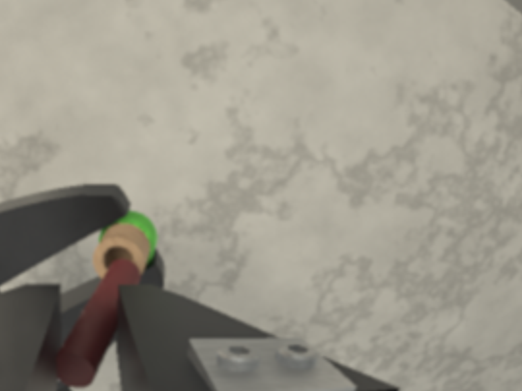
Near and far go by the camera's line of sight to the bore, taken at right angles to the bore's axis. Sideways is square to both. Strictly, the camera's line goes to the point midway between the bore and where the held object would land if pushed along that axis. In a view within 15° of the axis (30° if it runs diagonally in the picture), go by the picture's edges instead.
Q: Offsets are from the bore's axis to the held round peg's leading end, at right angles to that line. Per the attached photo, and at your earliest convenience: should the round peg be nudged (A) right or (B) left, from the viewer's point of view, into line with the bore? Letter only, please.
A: B

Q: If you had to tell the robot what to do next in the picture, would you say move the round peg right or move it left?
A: I'd say move it left.

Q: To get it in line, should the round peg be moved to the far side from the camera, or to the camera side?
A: To the far side from the camera, 2.8 mm.

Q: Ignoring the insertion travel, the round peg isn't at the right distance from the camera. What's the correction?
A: Move it farther from the camera.

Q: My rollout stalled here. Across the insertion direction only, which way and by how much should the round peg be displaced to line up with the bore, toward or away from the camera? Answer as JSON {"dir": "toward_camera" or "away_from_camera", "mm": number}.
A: {"dir": "away_from_camera", "mm": 2.8}

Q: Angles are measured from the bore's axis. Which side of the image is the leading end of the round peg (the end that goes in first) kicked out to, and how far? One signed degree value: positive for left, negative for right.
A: -3°

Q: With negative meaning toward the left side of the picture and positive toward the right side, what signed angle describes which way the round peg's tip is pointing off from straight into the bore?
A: +3°

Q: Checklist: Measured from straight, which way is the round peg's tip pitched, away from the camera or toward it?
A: The tip is pitched 3° toward the camera.
